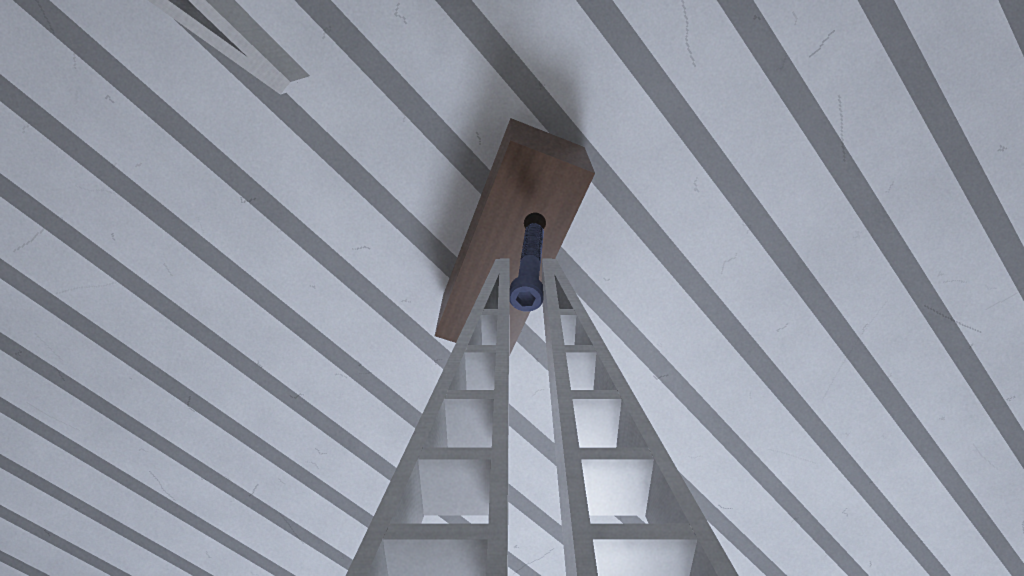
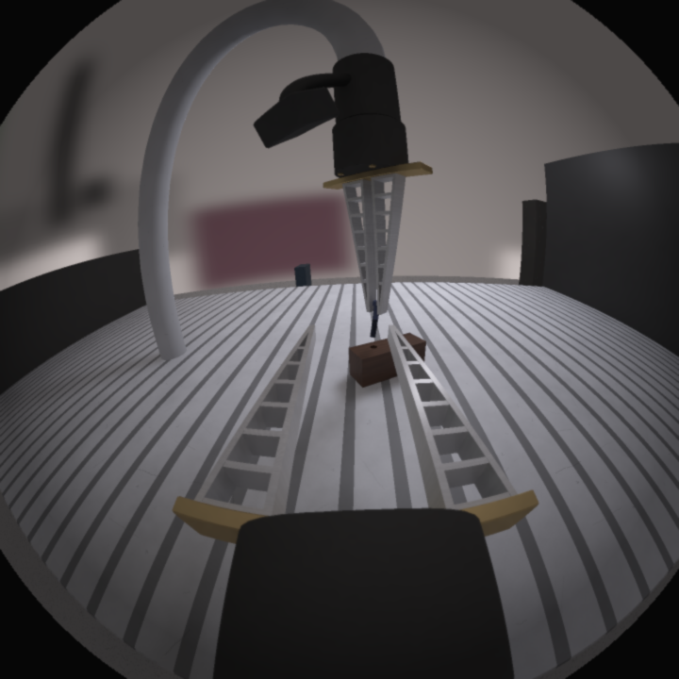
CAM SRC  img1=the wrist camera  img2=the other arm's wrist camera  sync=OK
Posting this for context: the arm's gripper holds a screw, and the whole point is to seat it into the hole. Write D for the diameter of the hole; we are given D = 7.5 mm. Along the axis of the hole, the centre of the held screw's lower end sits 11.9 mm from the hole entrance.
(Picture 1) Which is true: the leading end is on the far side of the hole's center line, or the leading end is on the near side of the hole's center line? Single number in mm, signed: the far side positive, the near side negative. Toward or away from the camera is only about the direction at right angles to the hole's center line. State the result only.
-2.1
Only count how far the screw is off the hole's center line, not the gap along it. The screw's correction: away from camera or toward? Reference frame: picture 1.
Away from the camera.
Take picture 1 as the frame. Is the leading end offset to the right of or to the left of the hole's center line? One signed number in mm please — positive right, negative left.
-0.4
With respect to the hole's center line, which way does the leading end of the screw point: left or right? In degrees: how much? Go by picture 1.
right, 6°
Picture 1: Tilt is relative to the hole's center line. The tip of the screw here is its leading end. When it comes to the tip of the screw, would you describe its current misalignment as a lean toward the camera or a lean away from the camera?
Toward
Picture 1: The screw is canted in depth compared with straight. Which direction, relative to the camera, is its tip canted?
Toward the camera
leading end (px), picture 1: (534, 231)
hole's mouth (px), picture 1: (534, 223)
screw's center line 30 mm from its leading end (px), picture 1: (527, 286)
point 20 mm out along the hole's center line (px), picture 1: (537, 248)
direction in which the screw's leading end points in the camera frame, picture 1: [0.10, -0.58, 0.81]
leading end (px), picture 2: (372, 336)
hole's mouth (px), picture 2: (373, 346)
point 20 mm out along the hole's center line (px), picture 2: (373, 328)
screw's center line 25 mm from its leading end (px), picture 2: (376, 312)
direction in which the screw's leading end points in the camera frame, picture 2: [-0.10, 0.92, 0.37]
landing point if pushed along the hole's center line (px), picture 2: (372, 347)
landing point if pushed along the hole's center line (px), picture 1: (533, 217)
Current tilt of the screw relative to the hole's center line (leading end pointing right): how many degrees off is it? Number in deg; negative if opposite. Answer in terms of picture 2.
-9
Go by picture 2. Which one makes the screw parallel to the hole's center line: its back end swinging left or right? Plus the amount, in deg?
left, 9°
